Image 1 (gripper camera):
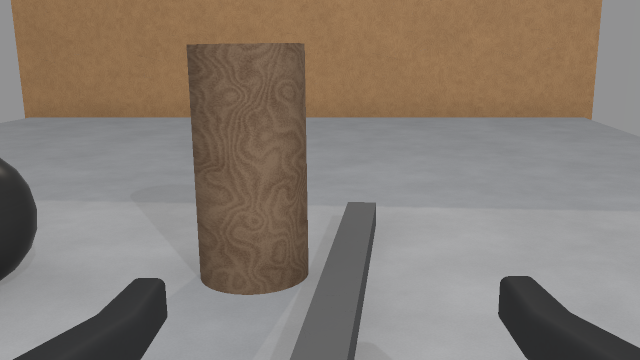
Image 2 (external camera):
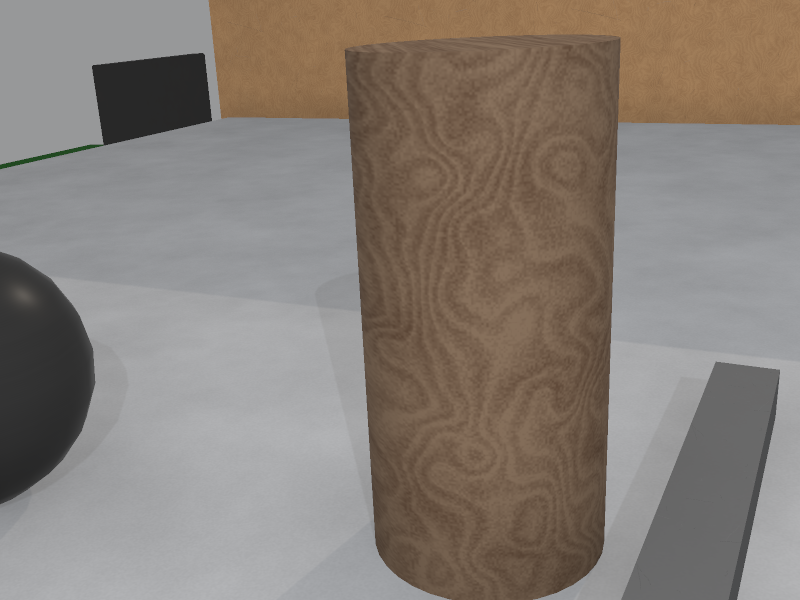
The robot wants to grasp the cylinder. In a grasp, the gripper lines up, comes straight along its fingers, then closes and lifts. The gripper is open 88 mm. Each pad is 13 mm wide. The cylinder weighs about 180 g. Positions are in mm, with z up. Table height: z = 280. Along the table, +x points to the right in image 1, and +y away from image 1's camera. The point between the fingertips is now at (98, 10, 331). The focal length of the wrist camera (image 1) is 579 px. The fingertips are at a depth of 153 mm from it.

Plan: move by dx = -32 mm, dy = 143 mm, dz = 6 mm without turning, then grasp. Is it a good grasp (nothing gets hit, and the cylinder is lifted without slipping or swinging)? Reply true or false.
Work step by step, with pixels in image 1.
Open fingertips: (175, 171) and (349, 170)
Their height above the table: 57 mm
Way in: clear.
The fingers overlap it by 22 mm from their tips.
Width at the pads: 54 mm
Once gripped, the pads press on it about 15° from head-on.
Weight: about 180 g
Center of mass: (250, 163)
The pads can hold that.
Answer: true

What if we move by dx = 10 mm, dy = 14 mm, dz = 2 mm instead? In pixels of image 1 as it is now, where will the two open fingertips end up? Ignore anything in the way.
(214, 273) and (521, 271)

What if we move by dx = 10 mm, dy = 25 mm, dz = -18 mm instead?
(223, 320) and (504, 319)

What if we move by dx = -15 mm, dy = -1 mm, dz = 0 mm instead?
(107, 302) and (442, 301)

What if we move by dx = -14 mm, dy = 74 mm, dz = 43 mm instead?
(171, 111) and (407, 108)
